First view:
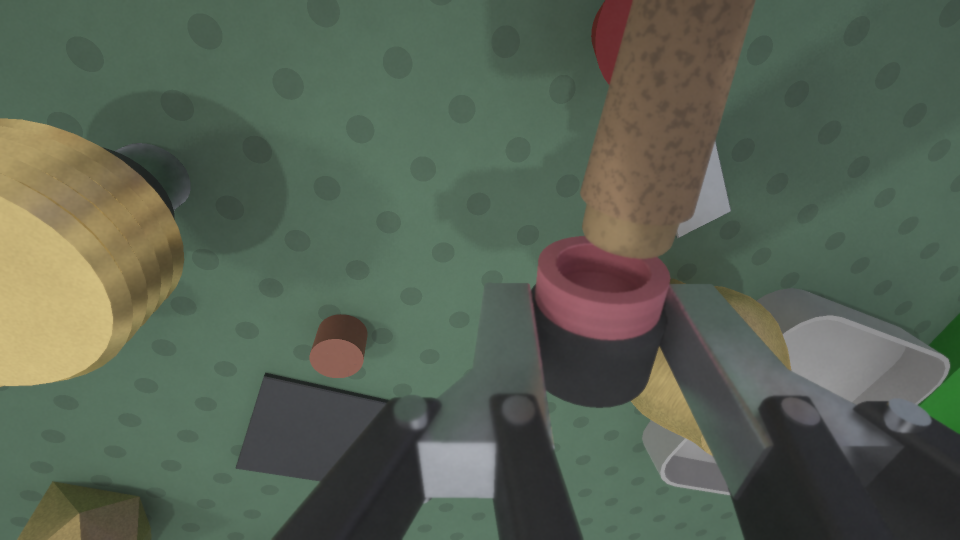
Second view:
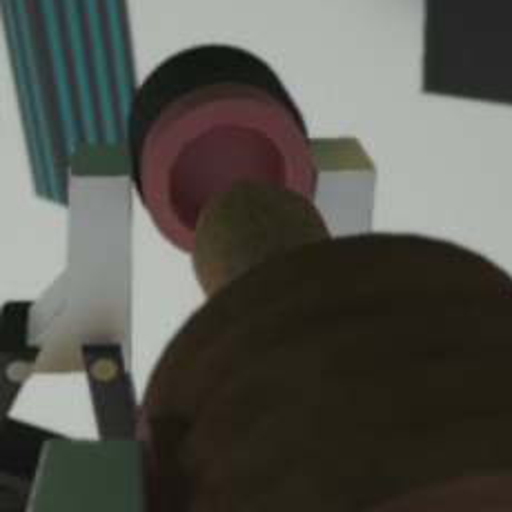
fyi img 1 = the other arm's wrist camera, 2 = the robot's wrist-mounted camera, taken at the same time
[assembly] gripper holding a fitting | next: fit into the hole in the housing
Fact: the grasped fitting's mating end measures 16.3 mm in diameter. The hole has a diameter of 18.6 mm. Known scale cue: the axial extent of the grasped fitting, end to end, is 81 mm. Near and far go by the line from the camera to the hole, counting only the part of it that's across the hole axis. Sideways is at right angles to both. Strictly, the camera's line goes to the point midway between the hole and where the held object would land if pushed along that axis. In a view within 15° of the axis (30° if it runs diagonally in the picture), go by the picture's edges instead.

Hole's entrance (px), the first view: (602, 265)
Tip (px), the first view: (625, 236)
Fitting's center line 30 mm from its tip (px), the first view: (675, 58)
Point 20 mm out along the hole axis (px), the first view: (619, 171)
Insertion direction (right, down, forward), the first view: [0.00, 0.84, 0.54]
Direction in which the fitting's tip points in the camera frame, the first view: [-0.06, 0.83, 0.55]
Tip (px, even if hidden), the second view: (248, 228)
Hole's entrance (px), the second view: (228, 184)
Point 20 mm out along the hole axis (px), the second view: (248, 239)
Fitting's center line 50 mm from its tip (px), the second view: (347, 432)
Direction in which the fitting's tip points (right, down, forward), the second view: [-0.07, -0.58, 0.81]
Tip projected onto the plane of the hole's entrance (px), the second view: (240, 205)
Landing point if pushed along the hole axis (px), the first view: (617, 275)
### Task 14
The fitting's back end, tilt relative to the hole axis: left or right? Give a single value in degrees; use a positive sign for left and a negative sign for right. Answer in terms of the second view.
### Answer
-2.6
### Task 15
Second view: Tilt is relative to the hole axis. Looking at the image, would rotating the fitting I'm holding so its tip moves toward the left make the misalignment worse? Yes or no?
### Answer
Yes
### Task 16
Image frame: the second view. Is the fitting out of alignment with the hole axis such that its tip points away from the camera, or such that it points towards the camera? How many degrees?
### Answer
Towards, 2.2°
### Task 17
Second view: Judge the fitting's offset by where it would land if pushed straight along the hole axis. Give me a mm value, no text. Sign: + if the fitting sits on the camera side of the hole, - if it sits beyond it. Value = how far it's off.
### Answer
-4
